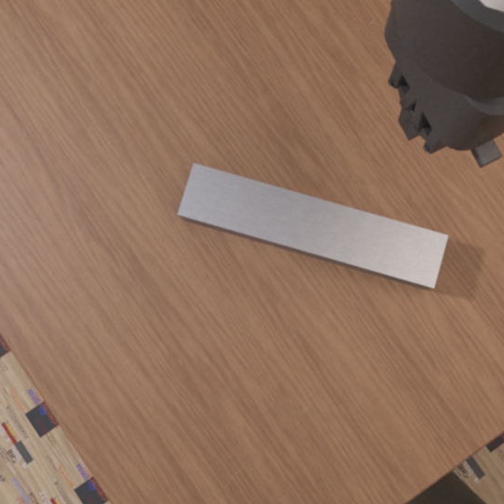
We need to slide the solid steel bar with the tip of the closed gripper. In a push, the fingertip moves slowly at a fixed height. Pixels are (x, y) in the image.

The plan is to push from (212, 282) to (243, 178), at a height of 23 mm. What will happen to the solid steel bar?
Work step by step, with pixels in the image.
In the image, it goes mostly up.
The center of mass is at (312, 227).
The push's line passes left of the center of mass.
Pushing up, left of the center of mass, turns it clockwise.
Answer: It slides, and turns clockwise by about 25° (seen from above).
